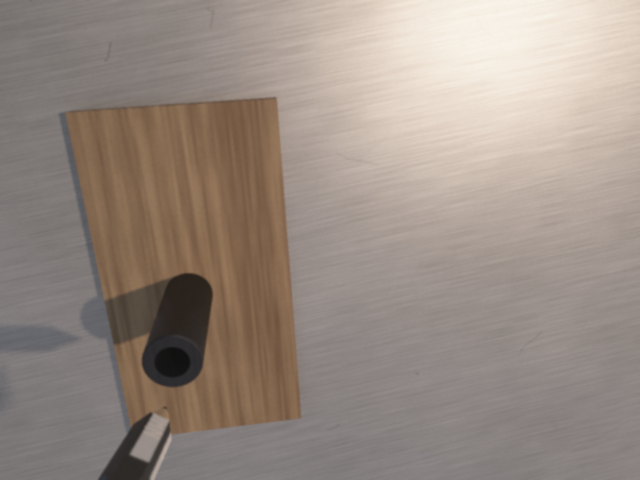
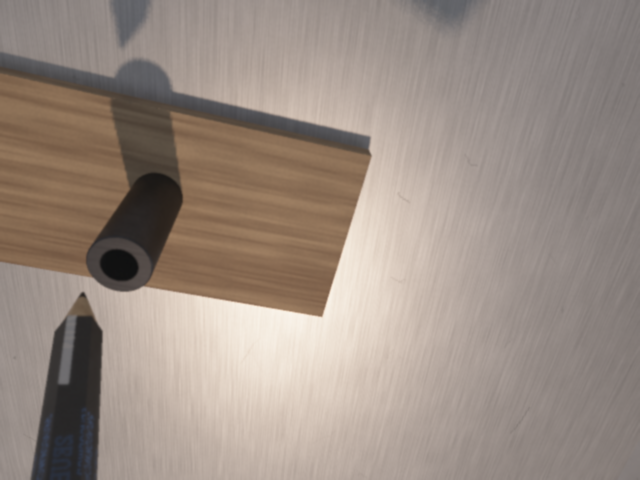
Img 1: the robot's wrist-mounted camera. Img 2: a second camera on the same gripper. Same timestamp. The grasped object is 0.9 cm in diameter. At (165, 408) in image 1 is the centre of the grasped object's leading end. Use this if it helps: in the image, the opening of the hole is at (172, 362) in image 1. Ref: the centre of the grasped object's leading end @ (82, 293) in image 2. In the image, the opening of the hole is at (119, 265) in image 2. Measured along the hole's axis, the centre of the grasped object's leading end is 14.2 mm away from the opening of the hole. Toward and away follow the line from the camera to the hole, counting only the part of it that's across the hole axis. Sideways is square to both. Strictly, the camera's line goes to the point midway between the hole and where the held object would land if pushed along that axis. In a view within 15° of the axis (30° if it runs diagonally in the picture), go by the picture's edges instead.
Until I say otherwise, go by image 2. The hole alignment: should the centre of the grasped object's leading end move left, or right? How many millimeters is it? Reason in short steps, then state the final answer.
Leading end at (82, 293), hole at (119, 265)
Gap along the axis ≈ 14.2 mm
Pushed straight in, it lands at (102, 261)
Its miss has a component of 16.5 px left
Scale that way ≈ 4.24 px/mm
Offset = 16.5 / 4.24 = 3.9 mm
Answer: right, 3.9 mm
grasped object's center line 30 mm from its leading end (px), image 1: (132, 469)
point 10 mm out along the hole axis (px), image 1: (167, 384)
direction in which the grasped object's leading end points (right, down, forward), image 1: [-0.07, -0.06, 1.00]
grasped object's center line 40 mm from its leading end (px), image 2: (68, 434)
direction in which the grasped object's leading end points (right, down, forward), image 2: [-0.31, -0.48, 0.82]
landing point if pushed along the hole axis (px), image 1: (172, 375)
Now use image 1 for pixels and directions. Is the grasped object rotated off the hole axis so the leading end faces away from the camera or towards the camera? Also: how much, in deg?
away, 14°
